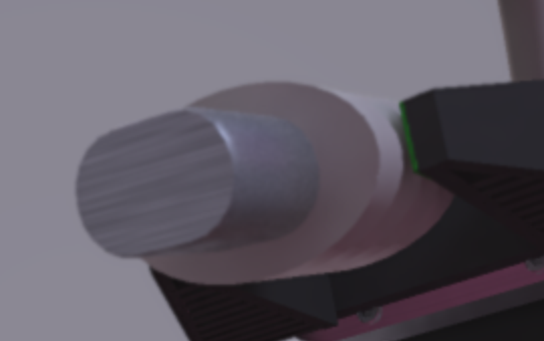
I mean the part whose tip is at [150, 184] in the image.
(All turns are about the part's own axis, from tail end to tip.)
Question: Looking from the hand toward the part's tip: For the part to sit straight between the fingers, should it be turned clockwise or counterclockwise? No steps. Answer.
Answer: Clockwise
